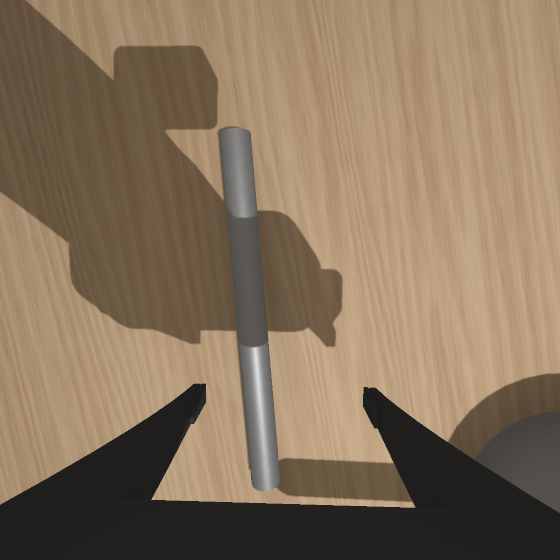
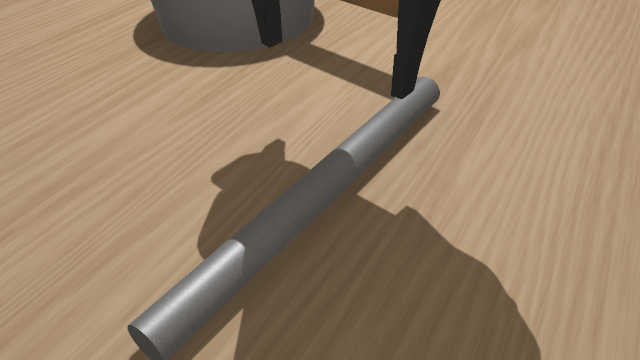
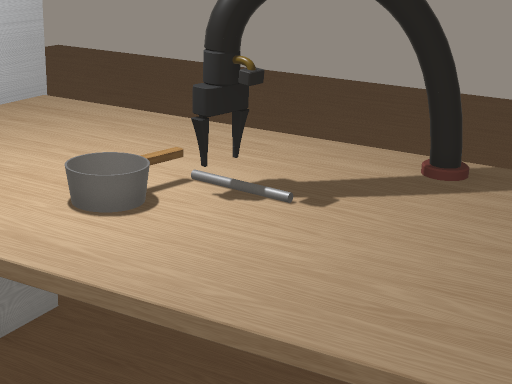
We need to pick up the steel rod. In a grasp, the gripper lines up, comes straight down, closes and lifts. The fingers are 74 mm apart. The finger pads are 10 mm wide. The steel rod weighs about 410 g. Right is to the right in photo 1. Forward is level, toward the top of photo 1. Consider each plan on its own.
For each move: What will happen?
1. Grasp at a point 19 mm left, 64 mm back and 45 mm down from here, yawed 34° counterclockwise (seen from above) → It swings in the fingers, since they grip too far from its center of mass.
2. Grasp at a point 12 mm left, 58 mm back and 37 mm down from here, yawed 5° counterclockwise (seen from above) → It slips out of the fingers as they lift.
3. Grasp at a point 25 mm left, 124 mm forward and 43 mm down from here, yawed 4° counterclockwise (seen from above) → It swings in the fingers, since they grip too far from its center of mass.
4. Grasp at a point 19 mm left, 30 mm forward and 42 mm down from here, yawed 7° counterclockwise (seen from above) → It's held firmly, and lifts cleanly.
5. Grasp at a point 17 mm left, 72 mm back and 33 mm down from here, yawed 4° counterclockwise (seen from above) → A finger hits the pan on the way in.
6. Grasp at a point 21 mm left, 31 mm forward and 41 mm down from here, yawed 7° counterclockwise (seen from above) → It's held firmly, and lifts cleanly.
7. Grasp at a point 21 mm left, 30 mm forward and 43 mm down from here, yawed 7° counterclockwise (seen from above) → It's held firmly, and lifts cleanly.
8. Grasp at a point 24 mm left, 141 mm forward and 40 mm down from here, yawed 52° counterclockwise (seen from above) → A finger catches its edge, and pushes it aside.
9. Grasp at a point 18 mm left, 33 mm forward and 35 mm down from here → It slips out of the fingers as they lift.
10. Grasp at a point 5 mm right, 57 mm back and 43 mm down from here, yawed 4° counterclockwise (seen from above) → It swings in the fingers, since they grip too far from its center of mass.
